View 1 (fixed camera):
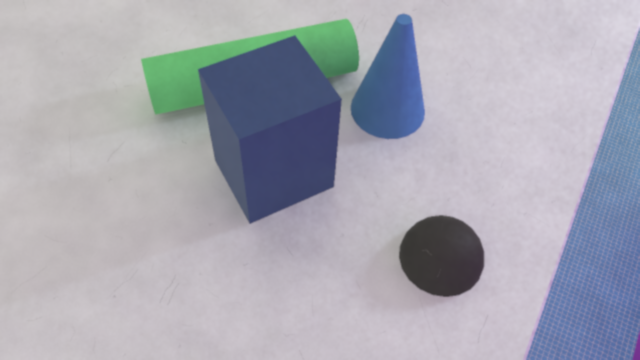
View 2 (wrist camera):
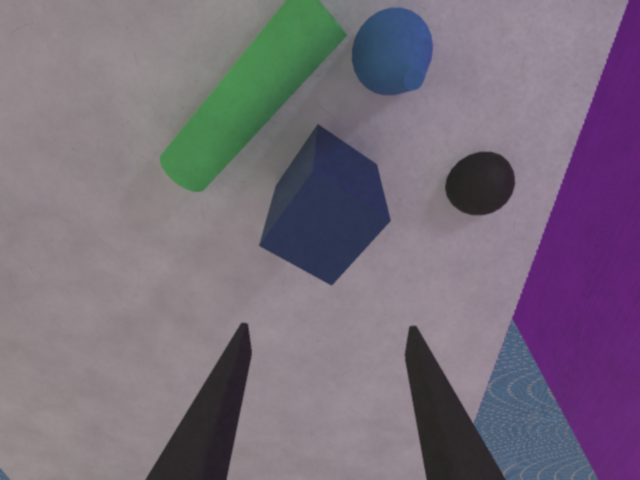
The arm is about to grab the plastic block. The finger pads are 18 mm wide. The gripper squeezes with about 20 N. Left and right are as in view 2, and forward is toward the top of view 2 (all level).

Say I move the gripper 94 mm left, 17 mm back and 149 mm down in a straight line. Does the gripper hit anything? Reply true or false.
false
